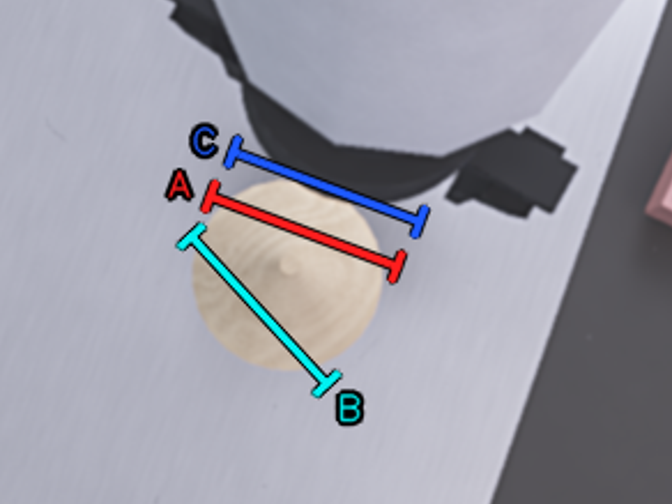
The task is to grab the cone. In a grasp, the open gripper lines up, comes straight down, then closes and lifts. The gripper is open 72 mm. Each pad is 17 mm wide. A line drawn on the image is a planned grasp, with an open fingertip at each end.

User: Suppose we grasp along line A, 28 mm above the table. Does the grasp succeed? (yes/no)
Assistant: no
